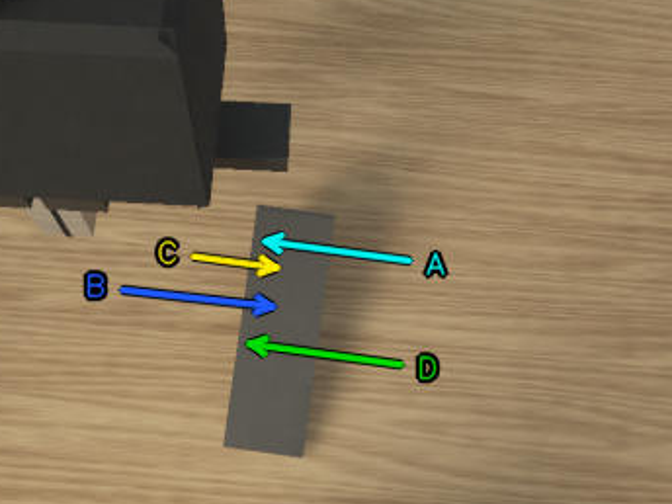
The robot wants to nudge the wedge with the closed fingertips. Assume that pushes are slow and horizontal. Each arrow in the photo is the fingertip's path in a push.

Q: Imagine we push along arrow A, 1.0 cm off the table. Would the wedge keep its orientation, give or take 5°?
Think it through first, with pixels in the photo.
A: The push goes from (409, 260) to (265, 241).
In the photo, it goes mostly left.
The center of mass is at (284, 305).
The push's line passes above the center of mass.
Pushing left, above the center of mass, turns it counterclockwise.
Answer: No
